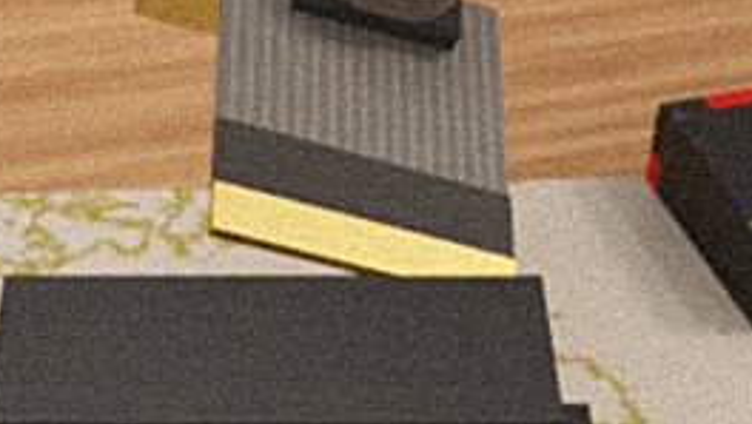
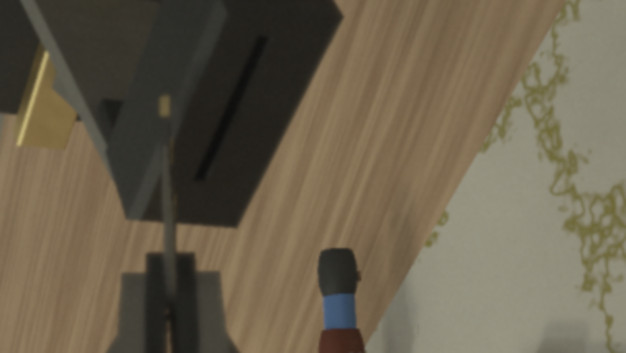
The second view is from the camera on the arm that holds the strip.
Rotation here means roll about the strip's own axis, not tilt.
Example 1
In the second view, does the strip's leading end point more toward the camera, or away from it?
away
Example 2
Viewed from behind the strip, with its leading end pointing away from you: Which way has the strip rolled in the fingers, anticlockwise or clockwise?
anticlockwise
